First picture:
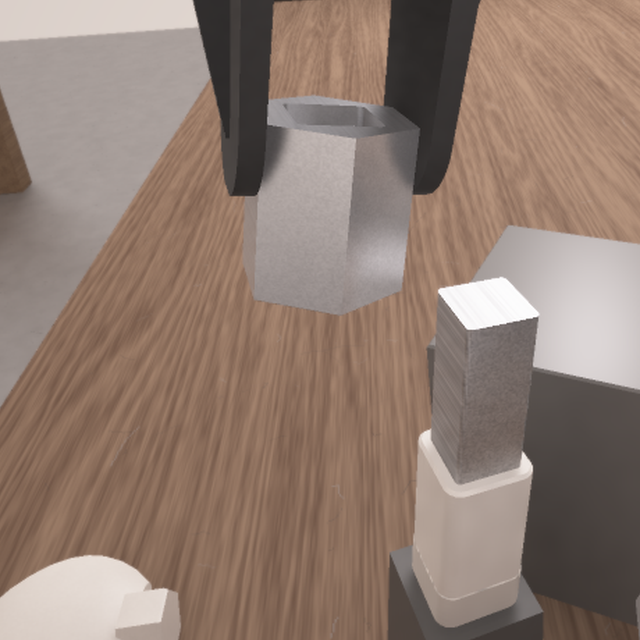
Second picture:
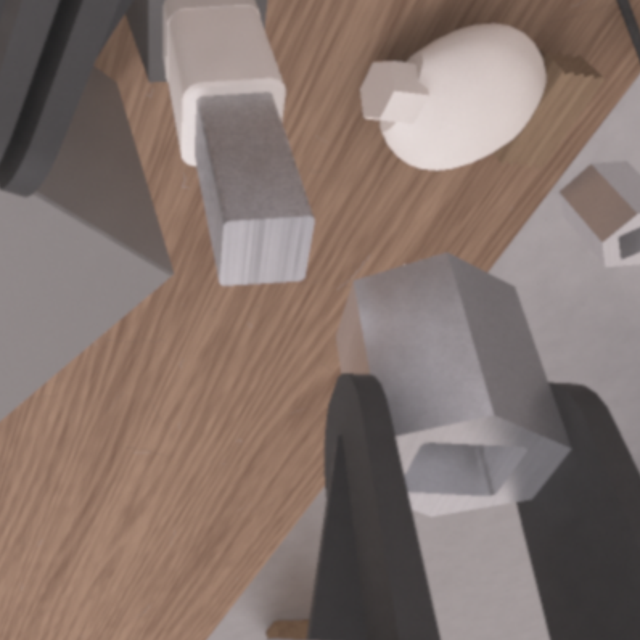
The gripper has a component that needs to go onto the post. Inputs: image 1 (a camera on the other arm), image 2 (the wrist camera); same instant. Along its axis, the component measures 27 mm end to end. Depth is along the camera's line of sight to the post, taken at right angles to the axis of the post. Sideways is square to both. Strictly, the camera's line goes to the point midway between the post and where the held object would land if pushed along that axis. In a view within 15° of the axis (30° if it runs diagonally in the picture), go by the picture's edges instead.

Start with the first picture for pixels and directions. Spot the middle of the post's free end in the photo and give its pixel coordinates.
[487, 302]
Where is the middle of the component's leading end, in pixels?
[321, 277]
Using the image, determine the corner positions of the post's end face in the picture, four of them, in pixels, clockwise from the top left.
[436, 289], [504, 277], [541, 315], [468, 330]
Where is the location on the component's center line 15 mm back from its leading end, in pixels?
[327, 190]
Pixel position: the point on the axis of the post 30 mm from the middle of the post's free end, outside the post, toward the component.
[502, 125]
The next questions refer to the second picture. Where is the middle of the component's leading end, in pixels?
[421, 311]
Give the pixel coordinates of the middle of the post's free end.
[265, 252]
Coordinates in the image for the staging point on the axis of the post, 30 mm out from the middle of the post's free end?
[310, 424]
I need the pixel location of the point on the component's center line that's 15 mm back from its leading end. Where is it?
[441, 393]
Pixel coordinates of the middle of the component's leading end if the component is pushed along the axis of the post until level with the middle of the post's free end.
[416, 299]
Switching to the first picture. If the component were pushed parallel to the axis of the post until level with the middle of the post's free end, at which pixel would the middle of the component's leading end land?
[321, 290]
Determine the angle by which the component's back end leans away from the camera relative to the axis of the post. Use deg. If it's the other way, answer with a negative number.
5
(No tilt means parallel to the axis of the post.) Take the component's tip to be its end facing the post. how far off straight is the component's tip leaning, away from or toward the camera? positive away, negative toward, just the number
-5°
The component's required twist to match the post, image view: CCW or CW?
CCW
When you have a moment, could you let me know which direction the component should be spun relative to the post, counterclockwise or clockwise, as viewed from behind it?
Counterclockwise
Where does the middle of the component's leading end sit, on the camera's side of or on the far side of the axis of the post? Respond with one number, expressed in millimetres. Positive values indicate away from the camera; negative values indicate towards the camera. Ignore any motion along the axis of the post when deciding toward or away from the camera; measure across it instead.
2.6
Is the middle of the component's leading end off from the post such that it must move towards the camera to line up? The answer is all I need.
Yes
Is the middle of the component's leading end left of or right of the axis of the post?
Left
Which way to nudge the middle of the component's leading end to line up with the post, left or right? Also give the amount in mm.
Right, 27.0 mm
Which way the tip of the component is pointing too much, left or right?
It points too much to the left.
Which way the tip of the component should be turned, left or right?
It should be turned to the right.
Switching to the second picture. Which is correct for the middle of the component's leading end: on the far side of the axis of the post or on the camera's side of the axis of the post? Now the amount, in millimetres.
Far side, 20.1 mm
